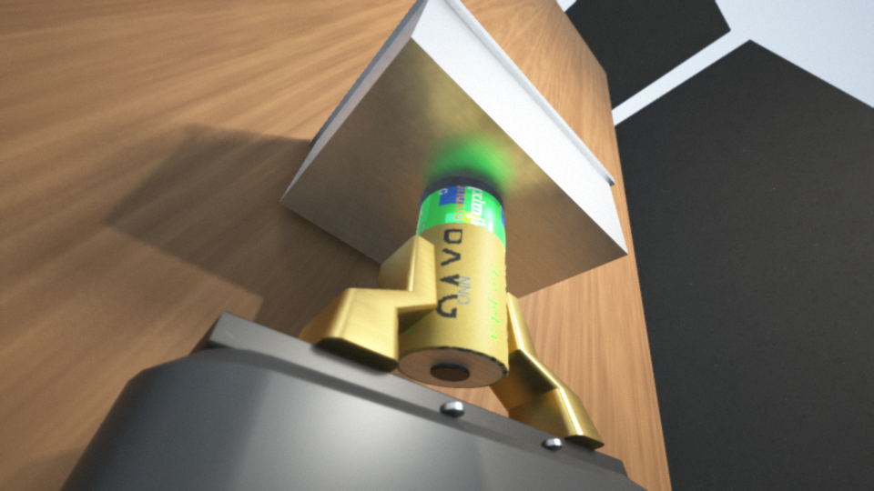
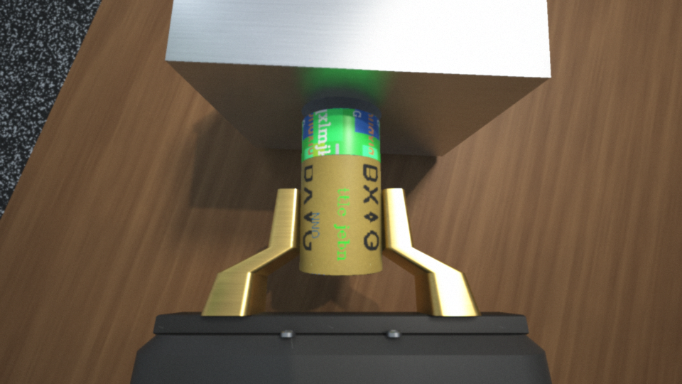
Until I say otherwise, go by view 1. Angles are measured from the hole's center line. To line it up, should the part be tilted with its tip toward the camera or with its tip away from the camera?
Tilt it 1.7° with its tip away from the camera.
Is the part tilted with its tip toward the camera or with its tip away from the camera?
It's tilted 1.7° with its tip toward the camera.
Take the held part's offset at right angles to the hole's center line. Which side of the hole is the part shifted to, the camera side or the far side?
The camera side, 0.8 mm.
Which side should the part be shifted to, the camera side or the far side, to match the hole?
The far side, 0.8 mm.
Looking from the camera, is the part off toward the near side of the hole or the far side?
Near side
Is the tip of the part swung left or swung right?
It's swung left.
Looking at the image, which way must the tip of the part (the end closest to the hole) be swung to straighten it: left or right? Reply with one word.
right
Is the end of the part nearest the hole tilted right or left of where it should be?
left
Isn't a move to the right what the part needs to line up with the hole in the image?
No
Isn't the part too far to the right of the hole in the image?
Yes
